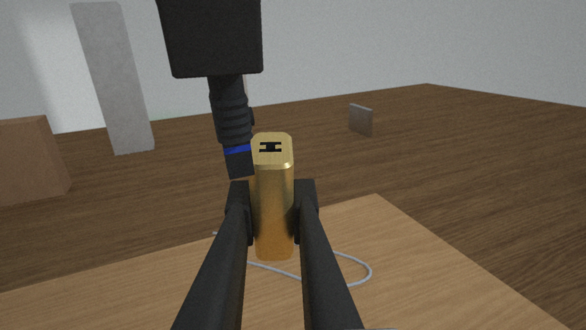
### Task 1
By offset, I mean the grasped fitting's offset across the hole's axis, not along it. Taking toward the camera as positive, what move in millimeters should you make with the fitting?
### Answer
-16 mm
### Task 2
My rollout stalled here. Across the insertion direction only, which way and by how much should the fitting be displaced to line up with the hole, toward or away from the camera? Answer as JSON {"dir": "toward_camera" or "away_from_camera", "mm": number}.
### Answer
{"dir": "away_from_camera", "mm": 16}
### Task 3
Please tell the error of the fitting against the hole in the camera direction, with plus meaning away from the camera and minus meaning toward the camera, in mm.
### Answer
-16 mm
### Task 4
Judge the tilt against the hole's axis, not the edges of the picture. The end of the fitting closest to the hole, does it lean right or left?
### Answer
It leans right.
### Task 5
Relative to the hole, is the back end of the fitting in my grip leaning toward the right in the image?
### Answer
No
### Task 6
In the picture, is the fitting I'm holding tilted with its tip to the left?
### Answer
No
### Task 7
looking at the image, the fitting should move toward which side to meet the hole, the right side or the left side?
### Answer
the right side
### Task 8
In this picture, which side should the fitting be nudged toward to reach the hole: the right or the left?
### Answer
It should be nudged toward the right.
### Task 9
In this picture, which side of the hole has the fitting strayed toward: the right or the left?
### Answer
It has strayed toward the left.
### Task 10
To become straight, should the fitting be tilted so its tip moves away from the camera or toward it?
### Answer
It should be tilted so its tip moves away from the camera.
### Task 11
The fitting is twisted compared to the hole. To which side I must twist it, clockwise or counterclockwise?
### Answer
Clockwise
